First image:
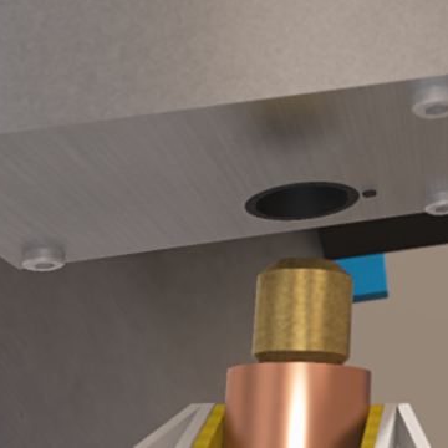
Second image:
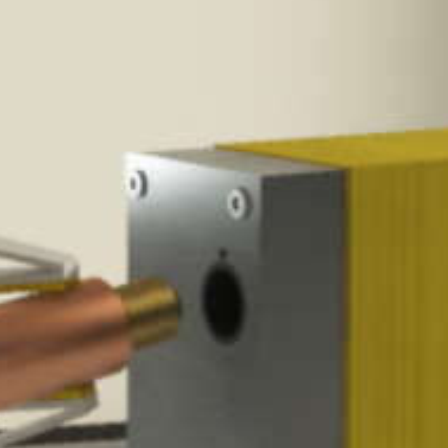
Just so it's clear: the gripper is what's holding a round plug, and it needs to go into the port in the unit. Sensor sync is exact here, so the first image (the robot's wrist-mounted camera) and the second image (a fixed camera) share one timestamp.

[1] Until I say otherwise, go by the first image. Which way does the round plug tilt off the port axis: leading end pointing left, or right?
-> Right
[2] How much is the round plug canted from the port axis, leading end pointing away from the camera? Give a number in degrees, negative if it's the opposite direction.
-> -3
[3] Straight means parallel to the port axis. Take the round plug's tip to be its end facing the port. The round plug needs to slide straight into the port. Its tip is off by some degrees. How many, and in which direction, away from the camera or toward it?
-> 3 degrees, toward the camera.
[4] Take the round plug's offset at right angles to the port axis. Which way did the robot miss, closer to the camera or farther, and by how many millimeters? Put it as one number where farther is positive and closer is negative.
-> -3 mm
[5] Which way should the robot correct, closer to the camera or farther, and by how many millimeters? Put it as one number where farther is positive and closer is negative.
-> +3 mm
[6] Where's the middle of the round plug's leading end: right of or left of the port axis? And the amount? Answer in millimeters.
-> 0 mm
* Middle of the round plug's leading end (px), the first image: (306, 264)
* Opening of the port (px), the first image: (302, 201)
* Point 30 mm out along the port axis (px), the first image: (323, 421)
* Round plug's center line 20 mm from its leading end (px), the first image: (297, 420)
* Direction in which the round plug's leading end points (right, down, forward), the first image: [0.00, -0.94, 0.35]
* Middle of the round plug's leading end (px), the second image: (168, 305)
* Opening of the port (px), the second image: (223, 303)
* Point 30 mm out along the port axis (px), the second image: (79, 319)
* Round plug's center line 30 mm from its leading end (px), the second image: (26, 348)
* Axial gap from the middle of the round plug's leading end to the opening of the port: 10 mm
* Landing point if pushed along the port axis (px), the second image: (214, 300)
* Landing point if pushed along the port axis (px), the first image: (300, 194)
